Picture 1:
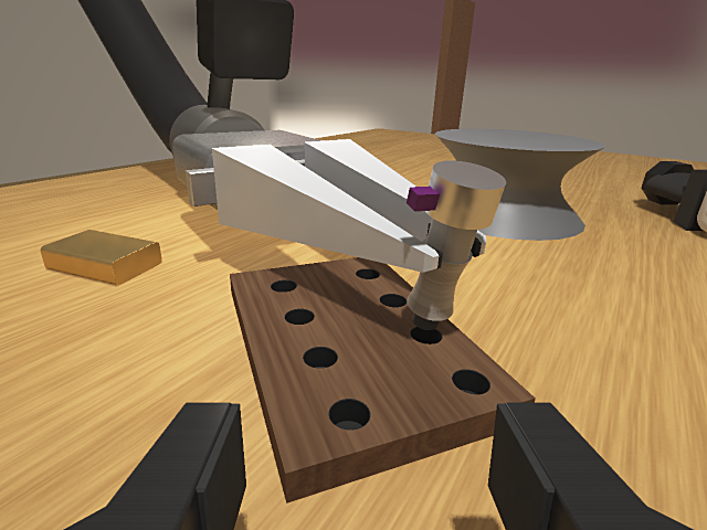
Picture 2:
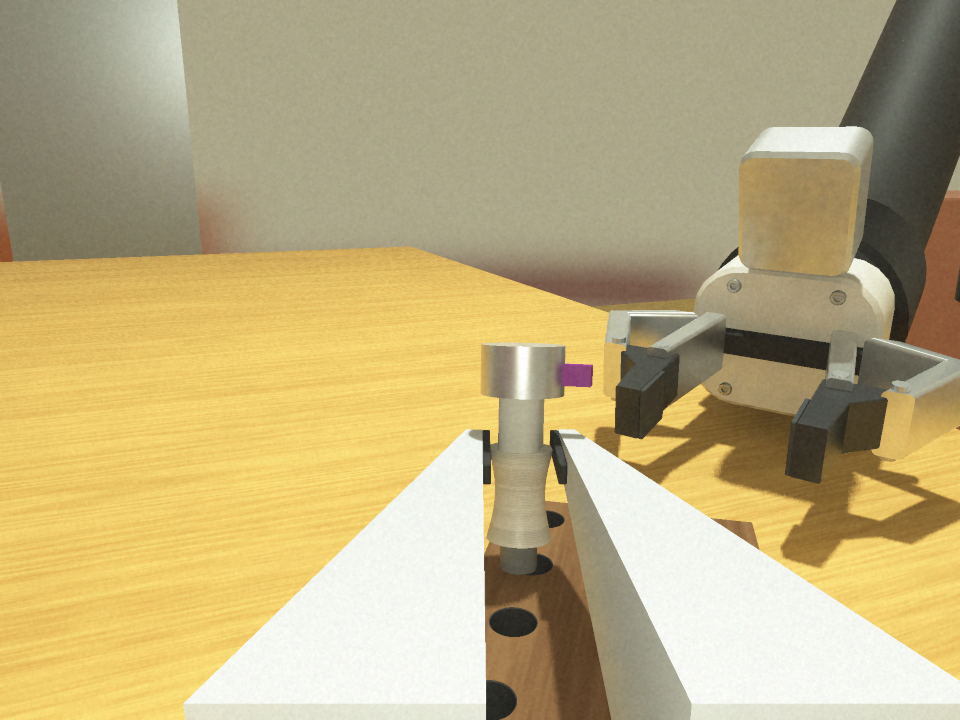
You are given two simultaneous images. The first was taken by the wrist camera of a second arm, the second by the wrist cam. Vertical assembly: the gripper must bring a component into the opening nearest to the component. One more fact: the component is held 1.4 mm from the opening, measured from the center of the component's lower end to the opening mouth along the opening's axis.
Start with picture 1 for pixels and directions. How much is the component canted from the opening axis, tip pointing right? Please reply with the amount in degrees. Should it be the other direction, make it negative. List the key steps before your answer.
Tip at (425,321)
50 mm back along its center line: (468,177)
If it were straight, that would be at (444,167)
The difference has a component of 24.5 px right
At about 3.84 px/mm, that's 24.5 / 3.84 = 6.4 mm
Its upper end leans asin(6.4 / 50) = 7° that way, so its tip points left
=> -7

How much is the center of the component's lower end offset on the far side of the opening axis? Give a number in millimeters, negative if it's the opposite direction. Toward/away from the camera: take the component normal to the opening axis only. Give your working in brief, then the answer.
Picture 1: tip at (425,321), opening at (426,334)
Picture 2: tip at (518,568), opening at (531,563)
Let g be the gap along the axis, d the offset away from picture 1's camera, and s the offset to the right in picture 1
s ≈ -0.9 mm
In picture 1 it looks 4.1 mm out along the axis: 0.84 g + 0.55 d = 4.1
In picture 2 it looks -1.1 mm out along the axis: 0.86 g - 0.37 d + 0.35 s = -1.1
Solving: g = 1.4 mm, d = 5.3 mm
=> +5.3

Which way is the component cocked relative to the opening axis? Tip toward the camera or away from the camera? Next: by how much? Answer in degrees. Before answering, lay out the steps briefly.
If it were straight, the component would be seen about 58° from end-on
It's seen about 51° from end-on
Its upper end leans 58 - 51 = 7° toward the camera, so its tip points away from the camera
=> away, 7°

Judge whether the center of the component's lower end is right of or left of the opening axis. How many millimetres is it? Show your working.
Tip at (425,321), opening at (426,334)
Gap along the axis ≈ 1.4 mm
Pushed straight in, it lands at (424,325)
Its miss has a component of 2.8 px left
Scale that way ≈ 3.2 px/mm
Offset = 2.8 / 3.2 = 0.9 mm
=> left, 0.9 mm

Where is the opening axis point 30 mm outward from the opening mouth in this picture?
(437,246)

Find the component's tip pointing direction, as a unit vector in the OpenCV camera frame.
[-0.12, 0.83, 0.54]

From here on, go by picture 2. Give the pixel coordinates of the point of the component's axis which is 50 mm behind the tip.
(523,349)

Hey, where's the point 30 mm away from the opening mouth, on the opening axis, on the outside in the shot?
(534,443)

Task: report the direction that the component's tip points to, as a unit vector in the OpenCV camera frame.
[-0.02, 1.00, 0.07]

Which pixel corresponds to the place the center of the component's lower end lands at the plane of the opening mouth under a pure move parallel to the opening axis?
(518,573)
